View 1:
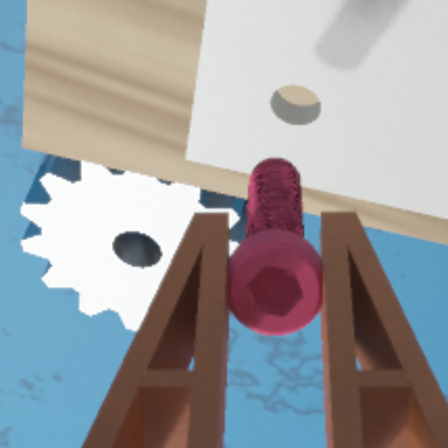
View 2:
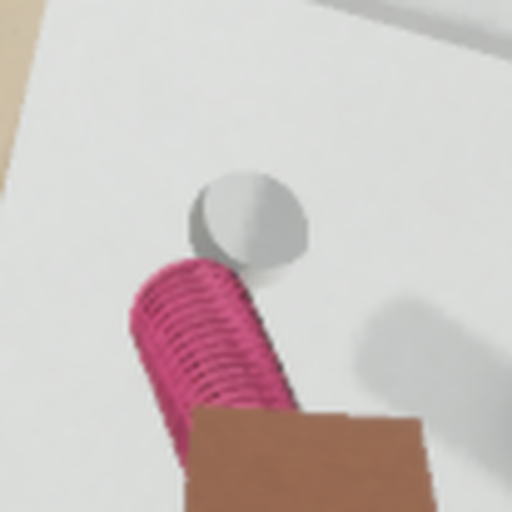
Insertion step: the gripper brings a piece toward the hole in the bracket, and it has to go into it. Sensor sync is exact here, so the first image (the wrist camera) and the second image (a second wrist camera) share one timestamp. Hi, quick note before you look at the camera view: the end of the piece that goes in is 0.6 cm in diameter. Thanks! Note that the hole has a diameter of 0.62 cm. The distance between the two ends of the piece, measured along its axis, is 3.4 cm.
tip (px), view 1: (275, 180)
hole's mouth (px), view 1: (295, 105)
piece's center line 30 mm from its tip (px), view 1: (275, 276)
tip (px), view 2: (189, 310)
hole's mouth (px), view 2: (248, 230)
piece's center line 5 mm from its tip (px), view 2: (211, 363)
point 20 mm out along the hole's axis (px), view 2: (159, 354)
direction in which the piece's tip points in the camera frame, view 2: [-0.22, -0.50, 0.84]
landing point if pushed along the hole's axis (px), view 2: (248, 229)
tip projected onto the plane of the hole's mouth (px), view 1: (295, 105)

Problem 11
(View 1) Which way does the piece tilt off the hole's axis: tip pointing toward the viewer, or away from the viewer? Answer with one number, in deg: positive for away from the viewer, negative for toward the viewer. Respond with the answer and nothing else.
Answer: +26

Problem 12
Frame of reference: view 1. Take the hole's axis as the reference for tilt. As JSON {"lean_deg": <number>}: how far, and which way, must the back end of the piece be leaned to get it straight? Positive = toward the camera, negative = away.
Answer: {"lean_deg": -26}

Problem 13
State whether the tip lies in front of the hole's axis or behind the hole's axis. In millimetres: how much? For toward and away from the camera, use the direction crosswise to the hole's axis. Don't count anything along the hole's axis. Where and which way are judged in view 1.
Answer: 0.0 mm

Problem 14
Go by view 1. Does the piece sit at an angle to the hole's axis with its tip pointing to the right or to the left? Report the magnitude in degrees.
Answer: left, 4°

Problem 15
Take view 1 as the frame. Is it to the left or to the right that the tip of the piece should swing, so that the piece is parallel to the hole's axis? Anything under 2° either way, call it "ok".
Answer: right
